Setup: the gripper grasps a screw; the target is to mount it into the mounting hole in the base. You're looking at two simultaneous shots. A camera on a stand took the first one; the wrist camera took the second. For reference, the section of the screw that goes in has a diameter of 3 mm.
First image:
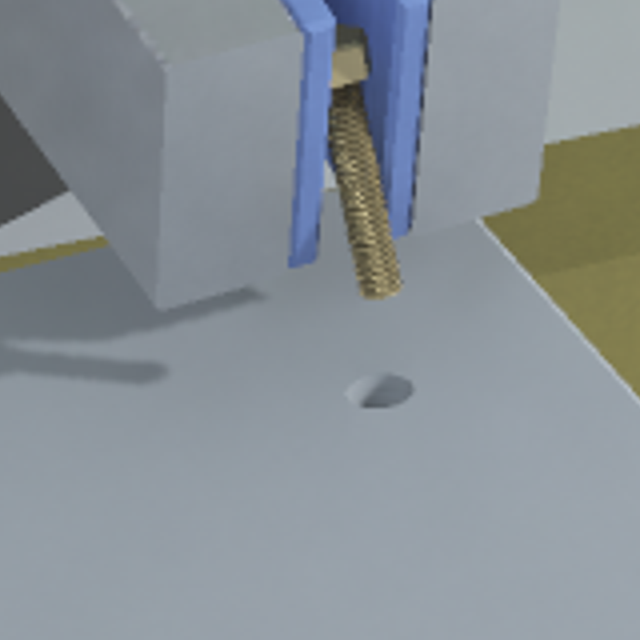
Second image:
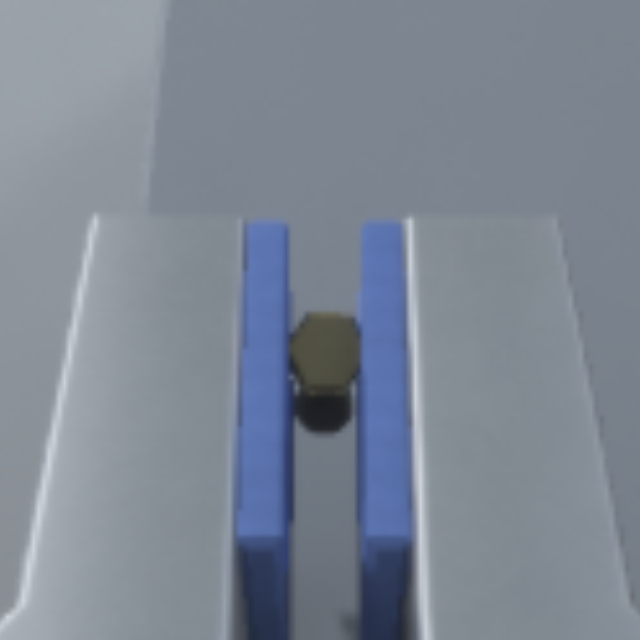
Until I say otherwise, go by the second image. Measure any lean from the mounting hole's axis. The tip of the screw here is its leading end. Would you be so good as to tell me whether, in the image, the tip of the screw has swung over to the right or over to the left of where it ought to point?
It has swung 3° over to the left.
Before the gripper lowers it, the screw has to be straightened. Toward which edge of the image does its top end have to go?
Left
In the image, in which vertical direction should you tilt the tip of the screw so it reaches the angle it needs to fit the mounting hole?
Down
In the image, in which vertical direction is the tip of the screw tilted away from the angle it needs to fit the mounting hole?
Up
